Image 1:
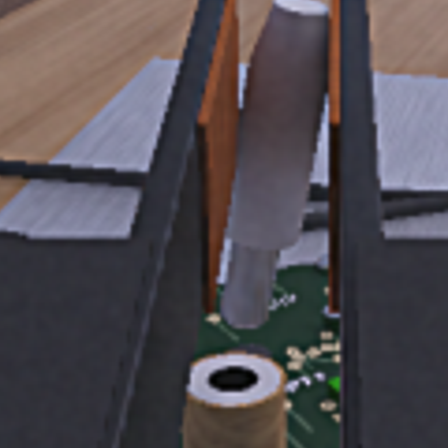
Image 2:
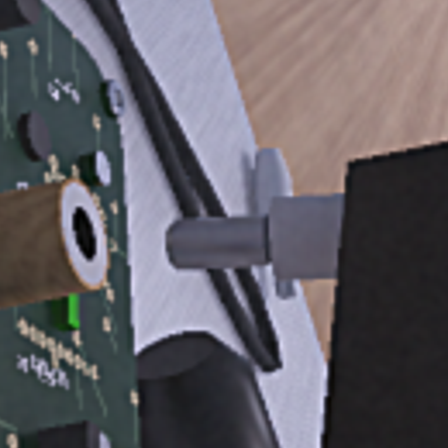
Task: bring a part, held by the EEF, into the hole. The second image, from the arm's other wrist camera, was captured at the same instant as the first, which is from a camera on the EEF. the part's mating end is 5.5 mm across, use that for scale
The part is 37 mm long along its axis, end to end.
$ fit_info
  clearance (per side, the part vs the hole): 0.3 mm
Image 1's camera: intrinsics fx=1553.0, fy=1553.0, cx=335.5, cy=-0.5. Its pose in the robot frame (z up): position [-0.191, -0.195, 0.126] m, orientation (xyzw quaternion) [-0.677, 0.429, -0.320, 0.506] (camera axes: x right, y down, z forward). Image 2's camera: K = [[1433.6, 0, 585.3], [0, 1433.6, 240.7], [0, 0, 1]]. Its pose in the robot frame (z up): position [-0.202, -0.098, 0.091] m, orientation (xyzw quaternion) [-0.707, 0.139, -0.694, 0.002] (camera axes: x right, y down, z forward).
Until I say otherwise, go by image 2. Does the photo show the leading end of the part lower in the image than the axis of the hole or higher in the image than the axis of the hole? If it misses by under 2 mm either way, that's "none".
lower

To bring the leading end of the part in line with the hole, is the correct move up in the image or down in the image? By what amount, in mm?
3.0 mm up

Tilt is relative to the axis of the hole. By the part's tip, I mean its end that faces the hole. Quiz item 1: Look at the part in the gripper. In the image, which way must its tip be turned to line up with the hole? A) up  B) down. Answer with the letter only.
B

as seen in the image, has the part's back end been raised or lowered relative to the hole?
it's been lowered.

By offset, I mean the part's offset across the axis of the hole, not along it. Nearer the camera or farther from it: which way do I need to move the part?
Farther from it.

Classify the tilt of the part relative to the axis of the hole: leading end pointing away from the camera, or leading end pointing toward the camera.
toward

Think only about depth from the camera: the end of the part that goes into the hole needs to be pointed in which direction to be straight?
Away from the camera
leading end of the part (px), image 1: [242, 320]
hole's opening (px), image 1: [233, 379]
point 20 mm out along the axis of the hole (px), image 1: [229, 221]
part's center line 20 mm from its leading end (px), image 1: [273, 156]
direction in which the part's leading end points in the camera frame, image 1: [-0.18, 0.95, 0.26]
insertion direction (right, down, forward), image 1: [0.00, 0.96, 0.28]
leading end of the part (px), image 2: [169, 245]
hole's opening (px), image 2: [84, 234]
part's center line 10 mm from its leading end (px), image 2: [265, 240]
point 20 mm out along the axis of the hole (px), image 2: [266, 197]
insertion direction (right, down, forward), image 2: [-0.98, 0.20, 0.04]
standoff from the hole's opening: 9.3 mm
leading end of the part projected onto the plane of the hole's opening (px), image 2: [83, 263]
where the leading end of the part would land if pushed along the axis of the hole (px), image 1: [243, 394]
